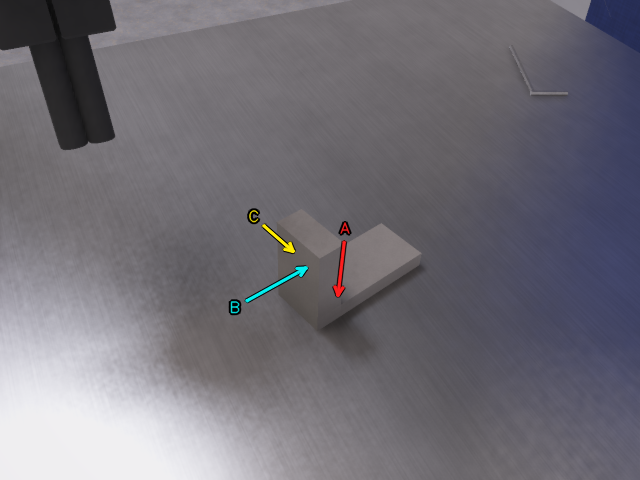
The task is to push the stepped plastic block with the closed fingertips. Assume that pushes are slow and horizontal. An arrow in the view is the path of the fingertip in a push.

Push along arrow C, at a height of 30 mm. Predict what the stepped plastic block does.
It slides, and turns counterclockwise by about 15° (seen from above).

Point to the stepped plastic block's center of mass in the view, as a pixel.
(332, 269)
